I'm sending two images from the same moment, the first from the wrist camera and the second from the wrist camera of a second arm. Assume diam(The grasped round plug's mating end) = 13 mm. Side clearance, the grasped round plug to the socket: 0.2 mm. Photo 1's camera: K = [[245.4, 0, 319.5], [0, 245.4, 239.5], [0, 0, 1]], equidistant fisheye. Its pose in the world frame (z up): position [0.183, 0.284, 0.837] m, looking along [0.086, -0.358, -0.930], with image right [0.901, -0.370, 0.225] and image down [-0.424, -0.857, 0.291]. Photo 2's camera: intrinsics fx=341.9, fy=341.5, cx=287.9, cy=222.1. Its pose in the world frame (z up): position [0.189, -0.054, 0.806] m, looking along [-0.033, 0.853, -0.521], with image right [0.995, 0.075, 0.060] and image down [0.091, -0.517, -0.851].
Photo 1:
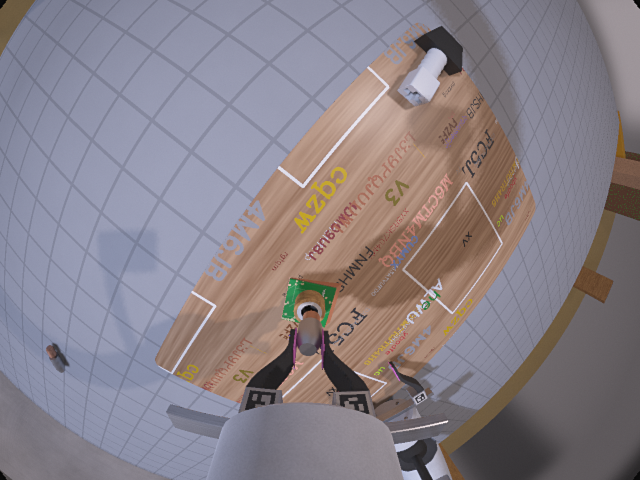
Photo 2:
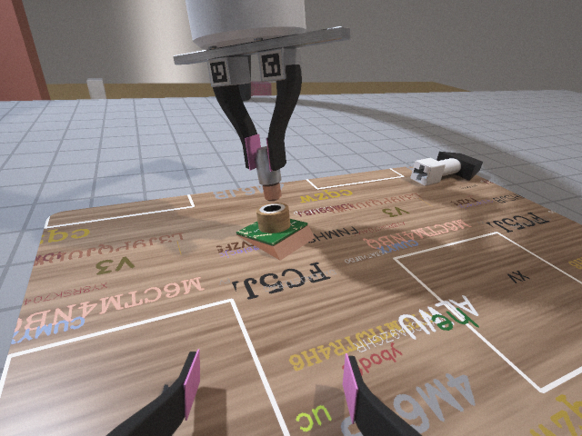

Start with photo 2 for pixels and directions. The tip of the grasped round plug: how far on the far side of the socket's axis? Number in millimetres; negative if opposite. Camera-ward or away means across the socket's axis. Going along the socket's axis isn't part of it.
-0.3
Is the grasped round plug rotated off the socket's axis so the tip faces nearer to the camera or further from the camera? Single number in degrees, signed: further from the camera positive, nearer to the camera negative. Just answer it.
-0.9
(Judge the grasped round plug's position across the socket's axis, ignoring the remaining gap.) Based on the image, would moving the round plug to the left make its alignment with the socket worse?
No
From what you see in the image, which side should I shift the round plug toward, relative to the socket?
The left
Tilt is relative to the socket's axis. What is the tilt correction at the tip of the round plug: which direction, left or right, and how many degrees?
Left, 2.7°
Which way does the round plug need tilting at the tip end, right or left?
Left
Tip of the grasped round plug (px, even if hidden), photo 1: (311, 316)
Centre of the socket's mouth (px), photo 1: (309, 312)
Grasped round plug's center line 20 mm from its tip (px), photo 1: (309, 332)
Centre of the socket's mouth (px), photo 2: (272, 208)
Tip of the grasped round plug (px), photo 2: (273, 199)
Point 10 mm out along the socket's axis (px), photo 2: (270, 195)
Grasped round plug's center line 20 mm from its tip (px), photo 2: (269, 173)
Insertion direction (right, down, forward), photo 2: [0.10, 0.91, 0.40]
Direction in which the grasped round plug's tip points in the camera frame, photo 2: [0.15, 0.91, 0.38]
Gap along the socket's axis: 7.3 mm
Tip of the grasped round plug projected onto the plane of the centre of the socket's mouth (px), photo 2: (274, 208)
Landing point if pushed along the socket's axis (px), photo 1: (311, 311)
